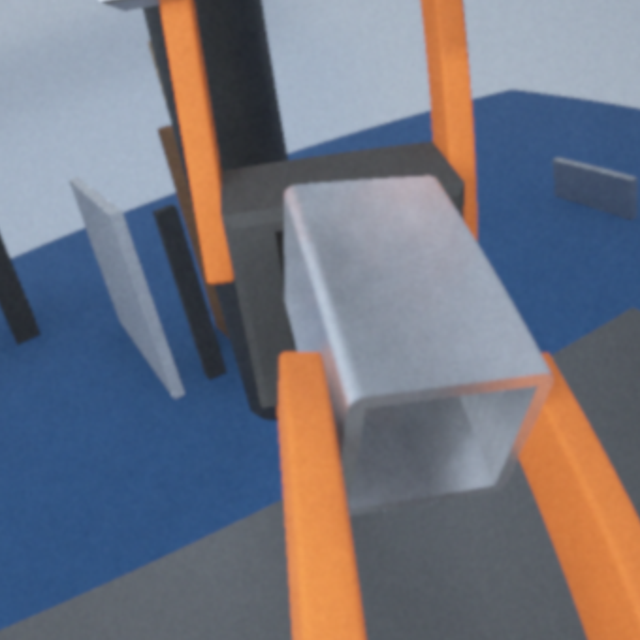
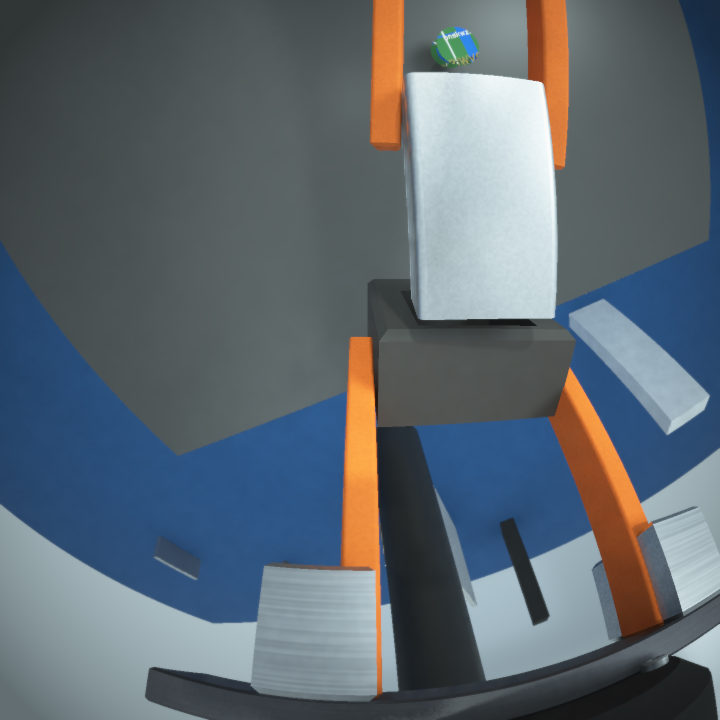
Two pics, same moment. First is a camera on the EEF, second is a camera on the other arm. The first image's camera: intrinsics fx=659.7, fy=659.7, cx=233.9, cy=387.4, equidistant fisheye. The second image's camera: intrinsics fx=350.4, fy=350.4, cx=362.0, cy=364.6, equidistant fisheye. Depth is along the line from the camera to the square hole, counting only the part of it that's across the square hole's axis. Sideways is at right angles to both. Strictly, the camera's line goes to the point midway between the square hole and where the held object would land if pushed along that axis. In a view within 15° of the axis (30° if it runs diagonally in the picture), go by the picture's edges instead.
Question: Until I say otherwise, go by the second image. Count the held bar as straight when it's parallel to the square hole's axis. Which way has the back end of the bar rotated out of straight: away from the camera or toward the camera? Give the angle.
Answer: Away from the camera, 6°
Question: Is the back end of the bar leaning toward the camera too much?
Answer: No
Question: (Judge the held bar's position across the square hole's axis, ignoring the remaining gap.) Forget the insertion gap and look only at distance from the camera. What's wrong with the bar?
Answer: Too close to the camera.
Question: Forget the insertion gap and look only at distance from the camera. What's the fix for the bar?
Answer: Move it away from the camera.
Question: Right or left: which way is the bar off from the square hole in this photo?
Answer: It's off to the right.
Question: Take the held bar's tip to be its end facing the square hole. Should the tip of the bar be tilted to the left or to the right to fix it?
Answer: The tip should be tilted to the left.
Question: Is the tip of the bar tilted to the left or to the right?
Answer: The tip is tilted to the right.
